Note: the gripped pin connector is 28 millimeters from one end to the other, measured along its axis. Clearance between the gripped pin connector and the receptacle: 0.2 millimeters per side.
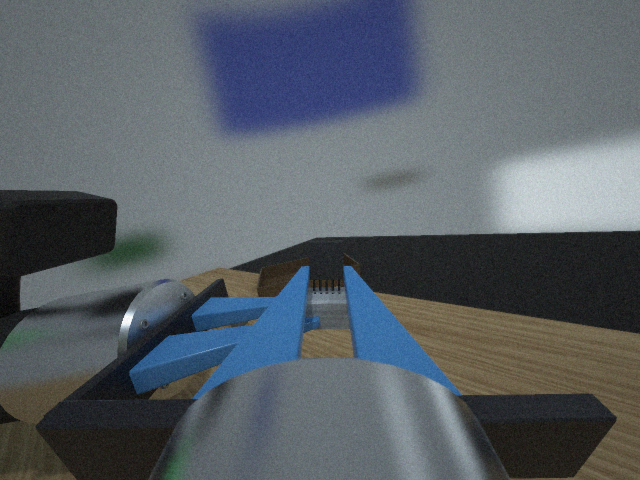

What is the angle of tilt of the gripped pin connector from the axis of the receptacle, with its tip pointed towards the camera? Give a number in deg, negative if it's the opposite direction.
0
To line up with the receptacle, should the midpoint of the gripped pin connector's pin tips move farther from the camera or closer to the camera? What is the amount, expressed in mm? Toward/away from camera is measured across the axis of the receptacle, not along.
0.0 mm
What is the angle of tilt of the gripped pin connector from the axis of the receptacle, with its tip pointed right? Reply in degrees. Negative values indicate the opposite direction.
0
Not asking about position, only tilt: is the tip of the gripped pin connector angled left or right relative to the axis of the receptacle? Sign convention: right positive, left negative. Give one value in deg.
0
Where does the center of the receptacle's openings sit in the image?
x=326, y=293
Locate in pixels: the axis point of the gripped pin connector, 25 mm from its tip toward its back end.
x=326, y=247
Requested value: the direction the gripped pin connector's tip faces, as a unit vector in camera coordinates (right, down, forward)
[0.01, 0.98, 0.19]
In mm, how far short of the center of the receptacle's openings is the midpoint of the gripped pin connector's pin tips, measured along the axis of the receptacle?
1.6 mm
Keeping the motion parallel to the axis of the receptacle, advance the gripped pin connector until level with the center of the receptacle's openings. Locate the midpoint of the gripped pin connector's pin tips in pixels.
x=326, y=293
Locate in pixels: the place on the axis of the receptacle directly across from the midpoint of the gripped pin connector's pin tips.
x=326, y=290
